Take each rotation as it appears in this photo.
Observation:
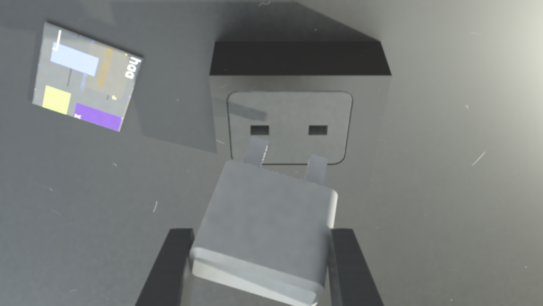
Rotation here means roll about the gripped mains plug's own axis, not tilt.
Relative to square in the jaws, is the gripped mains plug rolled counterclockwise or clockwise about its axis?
clockwise
